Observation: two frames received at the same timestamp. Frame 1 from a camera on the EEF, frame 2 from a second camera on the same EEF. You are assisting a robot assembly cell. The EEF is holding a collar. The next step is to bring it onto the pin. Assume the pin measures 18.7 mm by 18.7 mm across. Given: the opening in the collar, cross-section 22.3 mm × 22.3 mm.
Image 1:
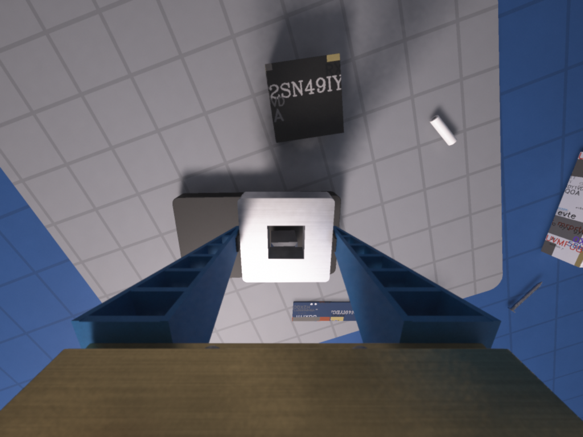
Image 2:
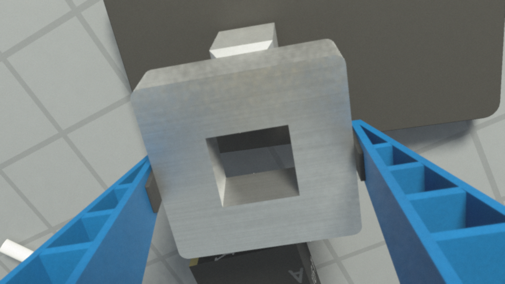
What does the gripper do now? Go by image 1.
Swing the collar's back end 4 degrees to the right, pivoting on its leading end. Move the collar 3 mm to the left and 19 mm away from the viewer. Then slide it straight on.
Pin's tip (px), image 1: [284, 255]
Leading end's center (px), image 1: [286, 232]
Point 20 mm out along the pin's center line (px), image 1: [286, 270]
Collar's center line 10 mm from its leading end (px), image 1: [286, 238]
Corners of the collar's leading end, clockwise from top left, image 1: [242, 191], [329, 191], [325, 268], [247, 268]
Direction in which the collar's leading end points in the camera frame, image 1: [0.00, -0.33, 0.94]
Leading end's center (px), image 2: [254, 141]
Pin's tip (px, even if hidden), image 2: [246, 78]
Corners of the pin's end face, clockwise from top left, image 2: [216, 57], [266, 49], [274, 97], [226, 104]
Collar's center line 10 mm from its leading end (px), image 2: [254, 156]
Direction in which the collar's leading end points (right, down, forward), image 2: [0.00, -0.44, 0.90]
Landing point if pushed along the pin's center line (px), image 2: [254, 136]
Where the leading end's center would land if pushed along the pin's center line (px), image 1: [285, 230]

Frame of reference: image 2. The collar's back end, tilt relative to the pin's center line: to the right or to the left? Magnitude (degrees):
3 degrees right
